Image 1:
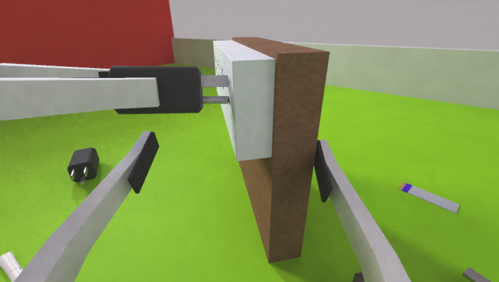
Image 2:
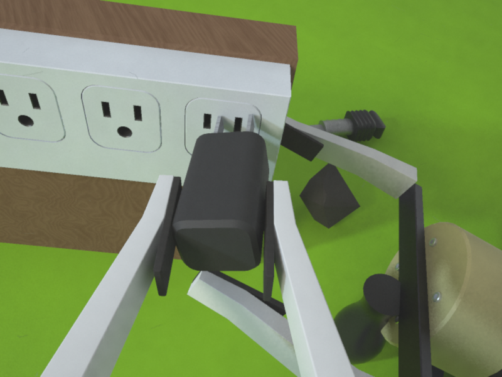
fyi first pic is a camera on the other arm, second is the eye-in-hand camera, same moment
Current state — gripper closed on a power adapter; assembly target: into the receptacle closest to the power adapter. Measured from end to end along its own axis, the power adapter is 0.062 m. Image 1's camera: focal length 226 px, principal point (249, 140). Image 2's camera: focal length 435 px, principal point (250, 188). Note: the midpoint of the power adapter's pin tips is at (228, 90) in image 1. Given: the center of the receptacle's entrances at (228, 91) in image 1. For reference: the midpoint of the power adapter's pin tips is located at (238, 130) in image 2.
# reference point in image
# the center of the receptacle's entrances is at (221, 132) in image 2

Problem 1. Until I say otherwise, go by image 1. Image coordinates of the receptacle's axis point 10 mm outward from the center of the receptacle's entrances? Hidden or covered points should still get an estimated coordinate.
(212, 92)
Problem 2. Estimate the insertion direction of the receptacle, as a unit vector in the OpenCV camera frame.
[0.98, -0.10, 0.17]
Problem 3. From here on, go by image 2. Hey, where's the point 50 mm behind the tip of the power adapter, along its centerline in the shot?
(221, 222)
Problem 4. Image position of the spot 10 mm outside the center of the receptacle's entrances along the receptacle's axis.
(219, 148)
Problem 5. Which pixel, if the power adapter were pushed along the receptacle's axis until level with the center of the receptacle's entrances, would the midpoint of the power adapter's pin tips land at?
(238, 129)
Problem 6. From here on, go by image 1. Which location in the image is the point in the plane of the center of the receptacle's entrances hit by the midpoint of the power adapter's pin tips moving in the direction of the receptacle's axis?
(229, 90)
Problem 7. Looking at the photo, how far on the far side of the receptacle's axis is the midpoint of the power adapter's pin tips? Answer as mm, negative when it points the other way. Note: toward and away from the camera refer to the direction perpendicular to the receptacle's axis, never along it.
-7.2
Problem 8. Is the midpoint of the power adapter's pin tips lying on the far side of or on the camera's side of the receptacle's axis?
camera's side
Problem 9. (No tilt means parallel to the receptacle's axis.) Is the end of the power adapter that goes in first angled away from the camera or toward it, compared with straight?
toward
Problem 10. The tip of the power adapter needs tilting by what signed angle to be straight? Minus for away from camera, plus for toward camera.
-2.8°
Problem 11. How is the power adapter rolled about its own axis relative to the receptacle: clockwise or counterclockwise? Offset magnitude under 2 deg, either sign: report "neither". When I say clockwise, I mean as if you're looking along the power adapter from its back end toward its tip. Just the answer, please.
counterclockwise
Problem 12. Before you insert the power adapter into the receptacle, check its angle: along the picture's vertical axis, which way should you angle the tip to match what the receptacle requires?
Up
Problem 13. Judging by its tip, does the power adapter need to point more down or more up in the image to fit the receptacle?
up
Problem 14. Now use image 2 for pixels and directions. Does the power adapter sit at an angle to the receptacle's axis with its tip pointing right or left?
right
